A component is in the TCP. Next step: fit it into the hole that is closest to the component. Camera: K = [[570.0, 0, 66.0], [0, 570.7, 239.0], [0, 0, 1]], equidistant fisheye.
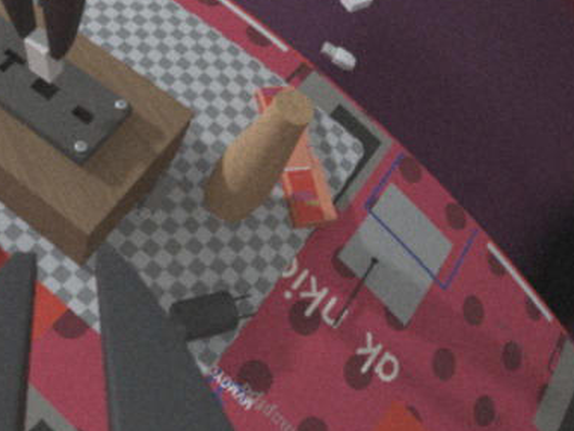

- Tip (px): (46, 70)
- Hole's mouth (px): (45, 87)
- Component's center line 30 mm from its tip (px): (41, 39)
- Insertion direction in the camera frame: [-0.04, 0.33, 0.94]
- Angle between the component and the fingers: 0°
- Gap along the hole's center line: 21.4 mm
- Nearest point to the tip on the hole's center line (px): (45, 66)
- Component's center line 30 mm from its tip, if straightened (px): (47, 36)
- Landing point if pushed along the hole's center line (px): (46, 91)
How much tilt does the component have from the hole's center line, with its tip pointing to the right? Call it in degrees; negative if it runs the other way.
+5
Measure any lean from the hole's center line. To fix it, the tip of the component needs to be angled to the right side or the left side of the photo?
It needs to be angled to the left side.
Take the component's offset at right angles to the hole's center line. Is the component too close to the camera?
Yes.
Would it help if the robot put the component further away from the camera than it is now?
Yes
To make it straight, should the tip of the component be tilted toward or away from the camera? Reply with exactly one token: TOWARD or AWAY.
TOWARD
